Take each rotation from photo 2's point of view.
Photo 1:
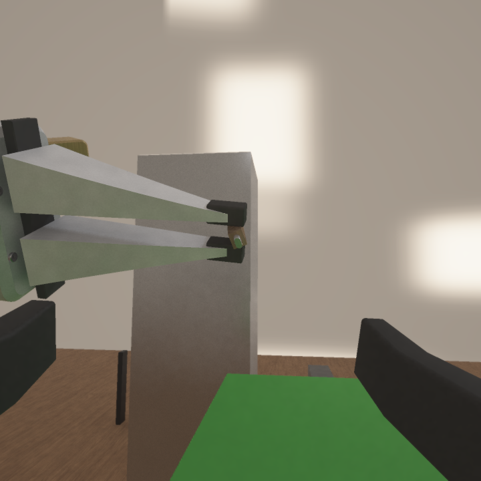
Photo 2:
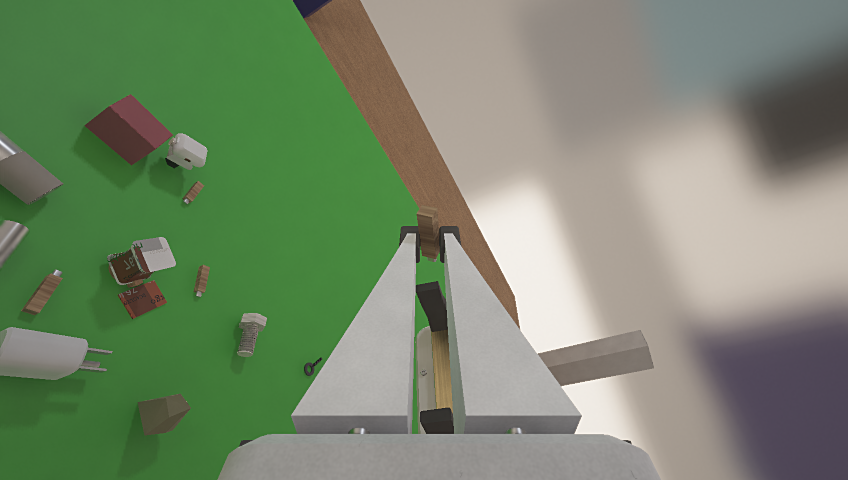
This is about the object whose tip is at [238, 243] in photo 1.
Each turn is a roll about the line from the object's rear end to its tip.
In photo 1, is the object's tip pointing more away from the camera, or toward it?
Toward
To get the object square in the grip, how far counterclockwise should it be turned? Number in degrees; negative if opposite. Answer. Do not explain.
23
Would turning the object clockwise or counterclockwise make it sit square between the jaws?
Counterclockwise
